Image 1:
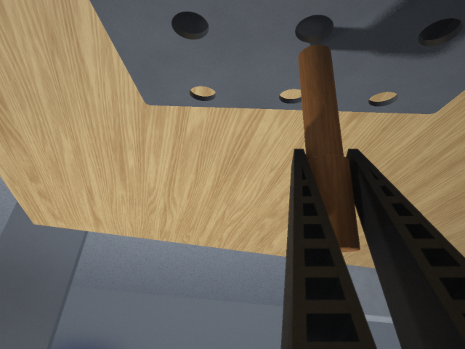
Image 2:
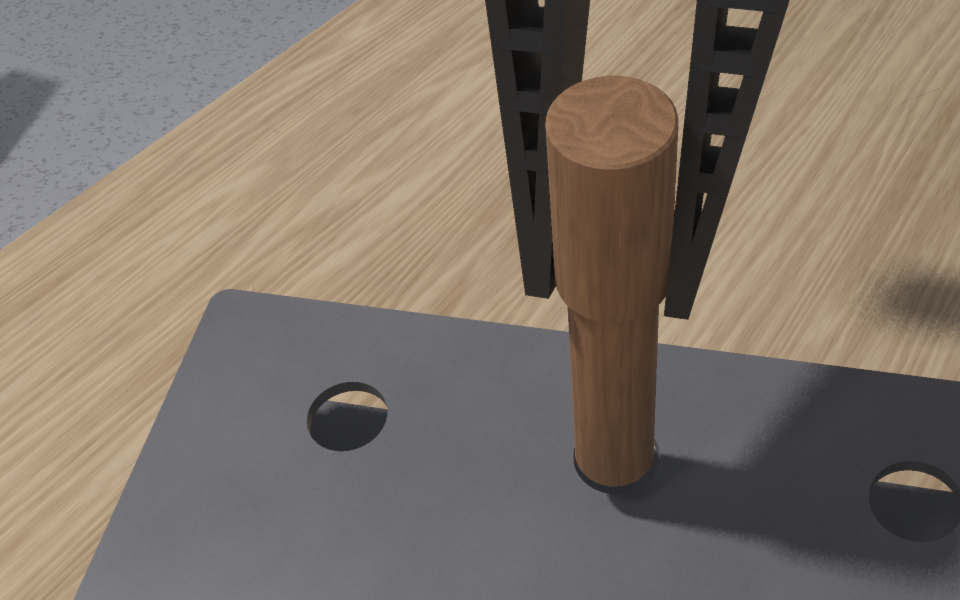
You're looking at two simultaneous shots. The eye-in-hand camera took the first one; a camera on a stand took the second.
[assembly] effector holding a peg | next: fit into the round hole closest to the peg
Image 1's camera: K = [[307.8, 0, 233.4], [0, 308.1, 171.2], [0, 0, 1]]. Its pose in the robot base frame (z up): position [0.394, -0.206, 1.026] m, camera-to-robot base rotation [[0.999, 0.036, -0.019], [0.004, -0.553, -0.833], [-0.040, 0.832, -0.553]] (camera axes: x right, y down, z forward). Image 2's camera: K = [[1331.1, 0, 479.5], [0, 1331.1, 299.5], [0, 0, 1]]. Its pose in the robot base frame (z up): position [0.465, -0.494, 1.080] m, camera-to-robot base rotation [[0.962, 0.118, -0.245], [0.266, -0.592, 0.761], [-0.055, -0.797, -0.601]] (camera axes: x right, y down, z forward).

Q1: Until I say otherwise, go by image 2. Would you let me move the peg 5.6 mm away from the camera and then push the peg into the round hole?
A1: Not yet. Tilt the peg's tail end 2° left, pivoting on its tip. Then make that move, and push it straight in.
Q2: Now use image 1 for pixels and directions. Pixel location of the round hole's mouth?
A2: [314, 29]
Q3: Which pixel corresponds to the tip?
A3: [314, 55]
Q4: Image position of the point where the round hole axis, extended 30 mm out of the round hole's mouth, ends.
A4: [316, 82]
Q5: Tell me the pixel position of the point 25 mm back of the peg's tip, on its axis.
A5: [318, 99]
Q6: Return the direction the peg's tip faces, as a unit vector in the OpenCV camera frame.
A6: [0.00, -0.95, 0.32]
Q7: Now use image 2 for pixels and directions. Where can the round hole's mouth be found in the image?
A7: [616, 456]
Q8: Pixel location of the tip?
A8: [614, 452]
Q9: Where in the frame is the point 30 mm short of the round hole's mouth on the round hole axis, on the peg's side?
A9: [609, 376]
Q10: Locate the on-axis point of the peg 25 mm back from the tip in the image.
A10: [613, 382]
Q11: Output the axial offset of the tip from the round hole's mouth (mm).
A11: 10.8
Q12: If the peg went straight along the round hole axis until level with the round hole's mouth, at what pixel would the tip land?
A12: [616, 479]
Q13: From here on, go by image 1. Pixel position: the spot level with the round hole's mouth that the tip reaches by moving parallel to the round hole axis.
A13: [313, 37]
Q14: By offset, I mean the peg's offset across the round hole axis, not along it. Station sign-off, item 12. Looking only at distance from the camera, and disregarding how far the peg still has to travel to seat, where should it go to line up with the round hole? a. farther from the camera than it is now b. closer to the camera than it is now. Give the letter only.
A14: b
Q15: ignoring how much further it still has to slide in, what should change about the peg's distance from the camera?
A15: make it closer
